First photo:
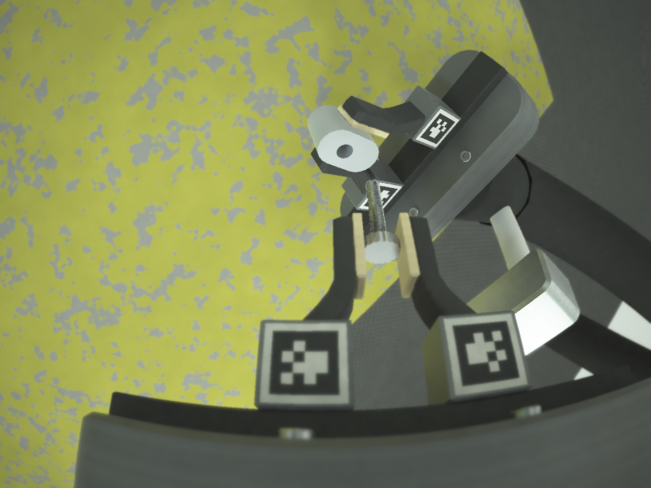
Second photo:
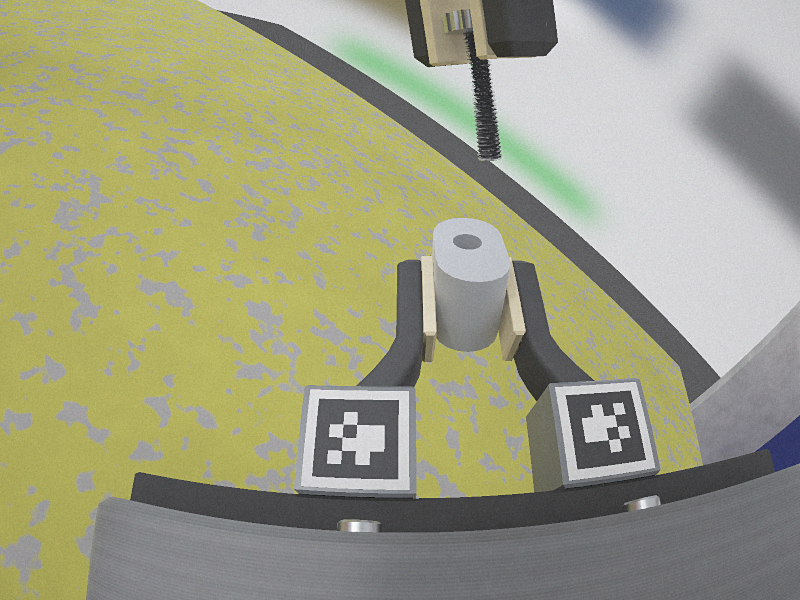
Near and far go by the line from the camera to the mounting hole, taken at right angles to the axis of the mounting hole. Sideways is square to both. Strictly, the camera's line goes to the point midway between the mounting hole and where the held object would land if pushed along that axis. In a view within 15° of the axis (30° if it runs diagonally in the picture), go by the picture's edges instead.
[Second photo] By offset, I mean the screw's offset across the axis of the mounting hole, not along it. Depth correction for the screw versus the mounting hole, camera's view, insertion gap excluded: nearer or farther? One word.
farther

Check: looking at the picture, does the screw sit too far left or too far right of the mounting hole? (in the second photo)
Too far right

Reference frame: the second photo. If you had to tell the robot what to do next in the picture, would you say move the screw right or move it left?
I'd say move it left.

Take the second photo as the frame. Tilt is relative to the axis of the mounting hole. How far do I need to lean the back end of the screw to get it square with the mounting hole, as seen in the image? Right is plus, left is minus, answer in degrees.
10.2°

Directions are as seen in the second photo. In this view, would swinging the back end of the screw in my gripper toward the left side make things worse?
Yes

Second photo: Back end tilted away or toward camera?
away

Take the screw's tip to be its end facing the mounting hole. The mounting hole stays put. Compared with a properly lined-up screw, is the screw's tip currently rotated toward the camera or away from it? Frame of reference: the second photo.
The tip is rotated 8.5° toward the camera.

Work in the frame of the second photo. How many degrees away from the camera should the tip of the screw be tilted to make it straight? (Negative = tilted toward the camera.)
8.5°
